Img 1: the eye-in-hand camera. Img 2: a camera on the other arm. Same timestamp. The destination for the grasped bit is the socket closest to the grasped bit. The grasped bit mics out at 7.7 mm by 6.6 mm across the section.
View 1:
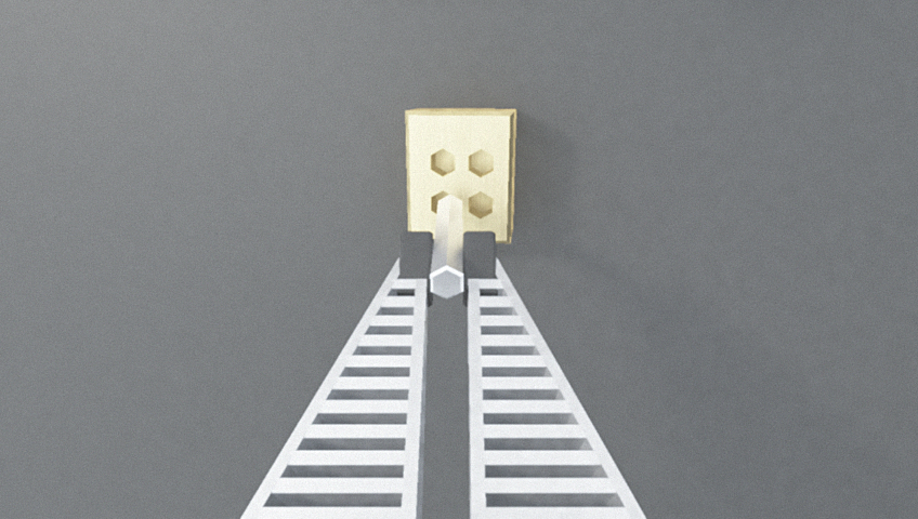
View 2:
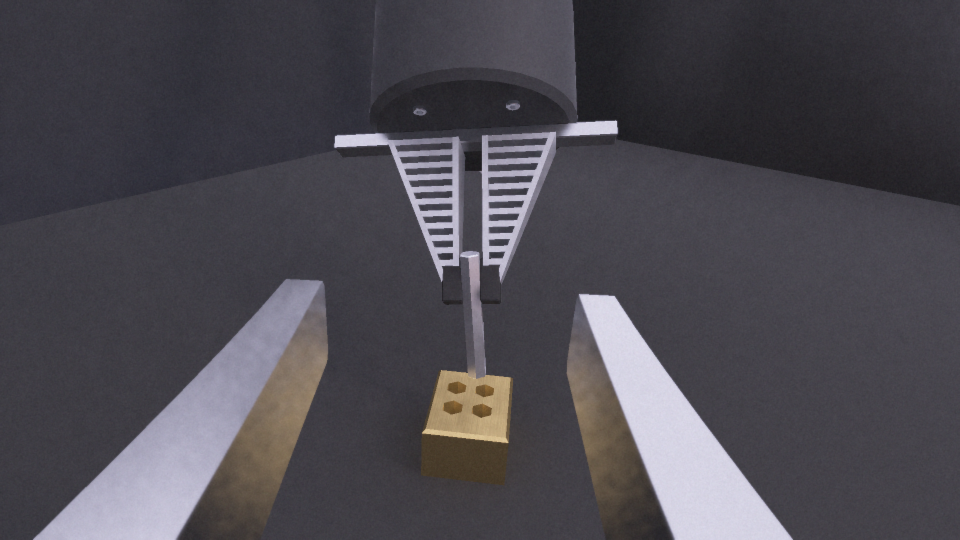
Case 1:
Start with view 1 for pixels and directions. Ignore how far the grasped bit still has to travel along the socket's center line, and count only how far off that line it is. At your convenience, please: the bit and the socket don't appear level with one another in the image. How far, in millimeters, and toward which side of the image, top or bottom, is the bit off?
Toward the top, 1 mm
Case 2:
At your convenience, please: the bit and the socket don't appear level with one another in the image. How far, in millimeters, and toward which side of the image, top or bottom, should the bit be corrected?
Toward the bottom, 1 mm
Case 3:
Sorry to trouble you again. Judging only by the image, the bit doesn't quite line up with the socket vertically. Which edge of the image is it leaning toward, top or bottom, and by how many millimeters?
Top, 1 mm
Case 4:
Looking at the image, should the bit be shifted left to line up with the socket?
Yes
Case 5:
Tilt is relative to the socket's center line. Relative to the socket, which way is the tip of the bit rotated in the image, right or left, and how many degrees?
Left, 7.0 degrees
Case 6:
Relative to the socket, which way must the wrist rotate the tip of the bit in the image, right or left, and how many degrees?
Right, 7.0 degrees
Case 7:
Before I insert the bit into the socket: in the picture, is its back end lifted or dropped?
Dropped
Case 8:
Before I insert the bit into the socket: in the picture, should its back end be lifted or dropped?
Lifted
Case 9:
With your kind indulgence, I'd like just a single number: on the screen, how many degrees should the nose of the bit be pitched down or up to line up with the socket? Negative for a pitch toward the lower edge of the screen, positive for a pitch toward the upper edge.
-7.2°
